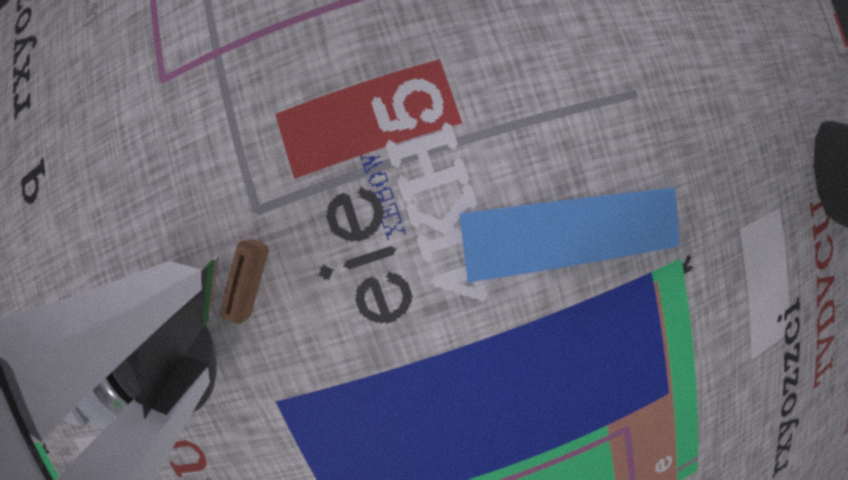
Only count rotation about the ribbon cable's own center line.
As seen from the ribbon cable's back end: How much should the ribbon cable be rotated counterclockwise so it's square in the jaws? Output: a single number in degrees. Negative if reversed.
+8

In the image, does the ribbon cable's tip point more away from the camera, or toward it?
away
